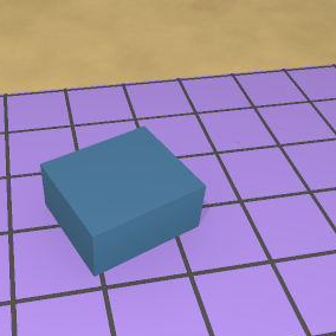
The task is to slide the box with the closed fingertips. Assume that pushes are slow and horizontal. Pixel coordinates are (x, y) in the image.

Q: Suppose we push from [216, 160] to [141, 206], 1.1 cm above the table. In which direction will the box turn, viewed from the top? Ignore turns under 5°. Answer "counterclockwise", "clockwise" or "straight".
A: clockwise
